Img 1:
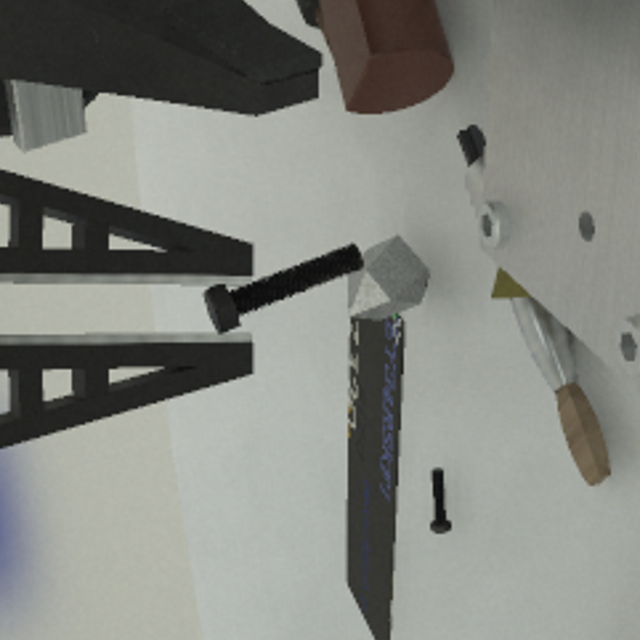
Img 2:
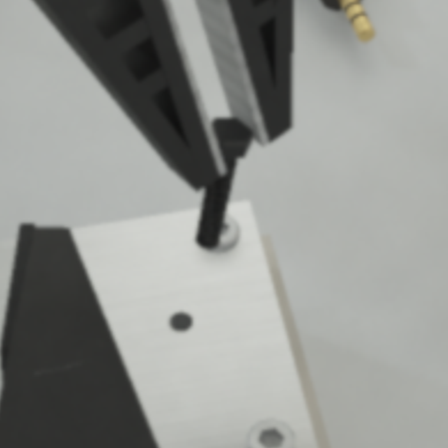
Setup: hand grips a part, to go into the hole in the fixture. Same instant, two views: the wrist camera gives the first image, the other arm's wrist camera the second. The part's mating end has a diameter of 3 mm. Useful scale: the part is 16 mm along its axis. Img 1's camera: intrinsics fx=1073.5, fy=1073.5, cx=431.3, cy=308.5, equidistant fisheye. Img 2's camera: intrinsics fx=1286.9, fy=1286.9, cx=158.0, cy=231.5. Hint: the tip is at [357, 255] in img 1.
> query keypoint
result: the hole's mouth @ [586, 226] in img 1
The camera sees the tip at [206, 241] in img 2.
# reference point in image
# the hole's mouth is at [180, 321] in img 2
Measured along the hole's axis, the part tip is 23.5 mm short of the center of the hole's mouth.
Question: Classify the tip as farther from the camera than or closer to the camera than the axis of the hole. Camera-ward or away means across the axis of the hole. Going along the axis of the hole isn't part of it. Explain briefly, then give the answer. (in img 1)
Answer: Img 1: tip at [357, 255], hole at [586, 226]
Img 2: tip at [206, 241], hole at [180, 321]
Let g be the gap along the axis, d the offset away from img 1's camera, and s the offset downward in img 1
s ≈ 0.2 mm
In img 1 it looks 23.8 mm out along the axis: 0.87 g + 0.49 d = 23.8
In img 2 it looks 8.9 mm out along the axis: 0.58 g - 0.7 d + 0.42 s = 8.9
Solving: g = 23.5 mm, d = 6.9 mm
So: farther
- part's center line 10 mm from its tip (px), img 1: [269, 289]
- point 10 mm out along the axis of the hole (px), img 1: [502, 236]
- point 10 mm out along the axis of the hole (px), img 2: [177, 275]
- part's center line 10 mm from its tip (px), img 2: [220, 175]
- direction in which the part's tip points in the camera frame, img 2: [-0.13, 0.73, 0.67]
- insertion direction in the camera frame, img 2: [0.06, 0.63, 0.77]
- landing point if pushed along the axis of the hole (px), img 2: [212, 356]
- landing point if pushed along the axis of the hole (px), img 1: [557, 231]
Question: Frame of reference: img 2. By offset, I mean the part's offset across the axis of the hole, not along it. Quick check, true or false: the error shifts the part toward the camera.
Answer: True
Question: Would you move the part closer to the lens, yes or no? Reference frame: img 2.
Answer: No
